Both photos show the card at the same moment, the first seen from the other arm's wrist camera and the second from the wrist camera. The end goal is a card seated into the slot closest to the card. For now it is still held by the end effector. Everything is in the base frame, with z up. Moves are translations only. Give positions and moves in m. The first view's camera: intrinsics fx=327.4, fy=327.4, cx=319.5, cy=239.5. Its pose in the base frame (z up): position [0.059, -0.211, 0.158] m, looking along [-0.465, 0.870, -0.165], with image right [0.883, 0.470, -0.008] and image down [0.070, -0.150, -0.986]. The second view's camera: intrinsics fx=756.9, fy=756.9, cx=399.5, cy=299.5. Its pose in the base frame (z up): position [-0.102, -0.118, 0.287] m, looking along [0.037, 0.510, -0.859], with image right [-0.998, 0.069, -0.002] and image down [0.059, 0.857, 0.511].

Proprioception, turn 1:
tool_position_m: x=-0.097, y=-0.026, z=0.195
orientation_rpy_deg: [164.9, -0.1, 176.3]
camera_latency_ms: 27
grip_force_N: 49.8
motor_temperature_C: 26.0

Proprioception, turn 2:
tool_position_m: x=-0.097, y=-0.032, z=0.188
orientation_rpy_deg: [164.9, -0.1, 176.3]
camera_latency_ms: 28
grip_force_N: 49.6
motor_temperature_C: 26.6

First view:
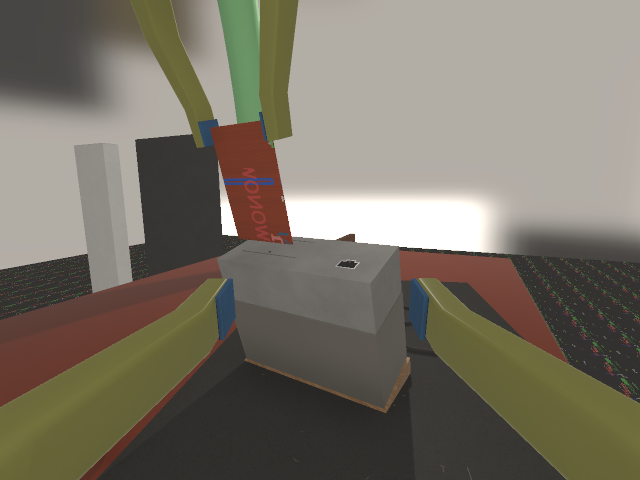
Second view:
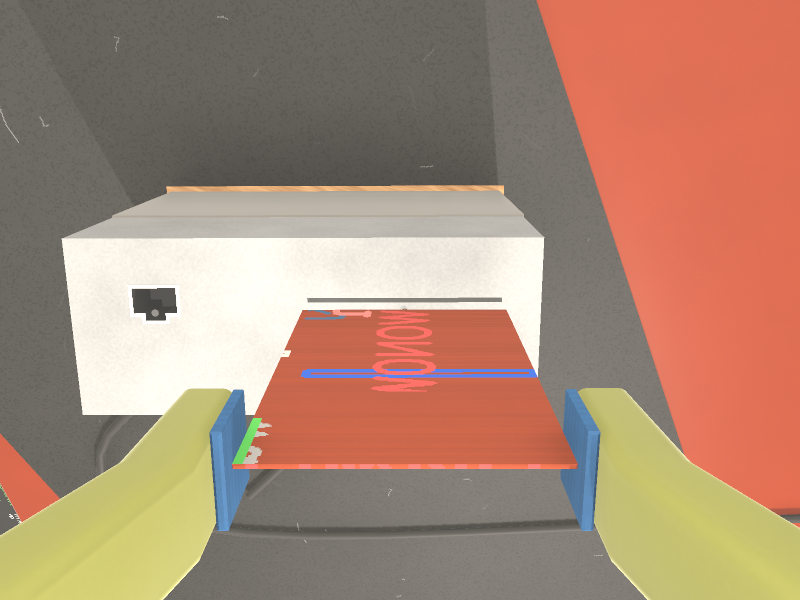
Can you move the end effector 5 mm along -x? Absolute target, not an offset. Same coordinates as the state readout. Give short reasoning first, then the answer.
Now at x=-0.097, y=-0.032, z=0.188
Move by x=-0.005, y=0.000, z=0.000
x: -0.097 - 0.005 = -0.102
y: -0.032 + 0.000 = -0.032
z: 0.188 + 0.000 = 0.188
=> x=-0.102, y=-0.032, z=0.188

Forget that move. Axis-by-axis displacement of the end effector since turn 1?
x=0.000, y=-0.006, z=-0.007

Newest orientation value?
[164.9, -0.1, 176.3]

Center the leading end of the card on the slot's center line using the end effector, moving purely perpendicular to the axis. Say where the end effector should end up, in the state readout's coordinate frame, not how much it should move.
x=-0.097, y=-0.032, z=0.188
